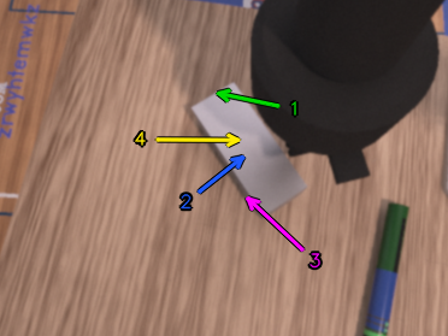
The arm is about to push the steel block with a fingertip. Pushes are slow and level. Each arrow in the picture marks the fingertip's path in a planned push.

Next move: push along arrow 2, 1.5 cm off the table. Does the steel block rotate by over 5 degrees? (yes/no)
no
